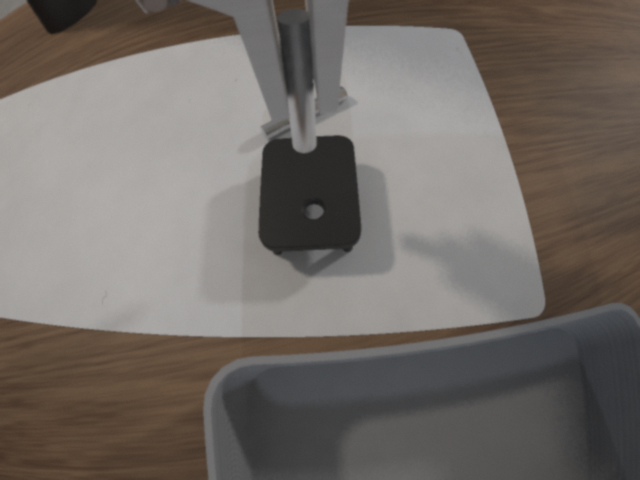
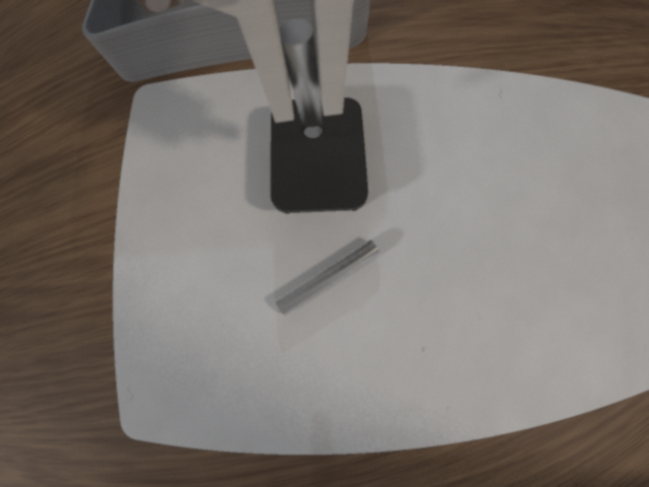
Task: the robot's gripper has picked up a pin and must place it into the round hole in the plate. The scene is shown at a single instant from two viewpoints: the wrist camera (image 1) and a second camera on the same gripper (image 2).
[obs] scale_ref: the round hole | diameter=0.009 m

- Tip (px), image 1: (304, 143)
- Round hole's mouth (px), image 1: (313, 208)
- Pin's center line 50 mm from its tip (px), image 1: (294, 24)
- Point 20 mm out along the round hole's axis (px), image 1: (309, 185)
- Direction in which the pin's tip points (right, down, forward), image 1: [0.03, 0.44, 0.90]
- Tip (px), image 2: (311, 117)
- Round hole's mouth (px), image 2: (312, 128)
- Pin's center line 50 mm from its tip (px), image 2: (296, 37)
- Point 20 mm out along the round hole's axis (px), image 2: (310, 107)
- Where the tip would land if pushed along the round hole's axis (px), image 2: (315, 150)
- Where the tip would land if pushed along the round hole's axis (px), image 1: (310, 186)
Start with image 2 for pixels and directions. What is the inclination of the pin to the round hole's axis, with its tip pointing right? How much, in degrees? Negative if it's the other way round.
2
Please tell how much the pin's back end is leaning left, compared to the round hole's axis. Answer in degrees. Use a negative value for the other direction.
2
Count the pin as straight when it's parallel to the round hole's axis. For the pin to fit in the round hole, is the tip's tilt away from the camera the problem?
Yes
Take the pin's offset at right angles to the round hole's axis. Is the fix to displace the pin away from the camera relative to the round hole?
Yes
